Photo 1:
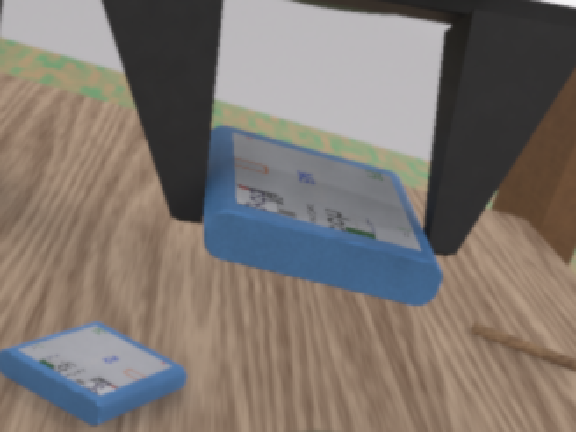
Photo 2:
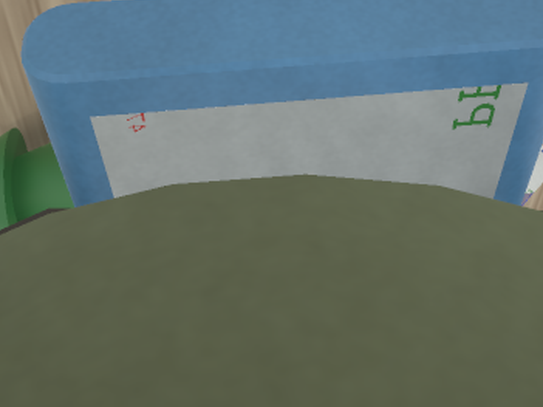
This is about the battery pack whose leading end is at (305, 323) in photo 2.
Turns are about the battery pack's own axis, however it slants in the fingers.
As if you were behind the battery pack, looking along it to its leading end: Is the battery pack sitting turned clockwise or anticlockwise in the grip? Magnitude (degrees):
anticlockwise, 7°

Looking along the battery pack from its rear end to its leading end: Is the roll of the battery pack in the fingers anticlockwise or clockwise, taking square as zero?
anticlockwise

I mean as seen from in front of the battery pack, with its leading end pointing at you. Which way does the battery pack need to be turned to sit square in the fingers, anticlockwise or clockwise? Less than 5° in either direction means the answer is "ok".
anticlockwise
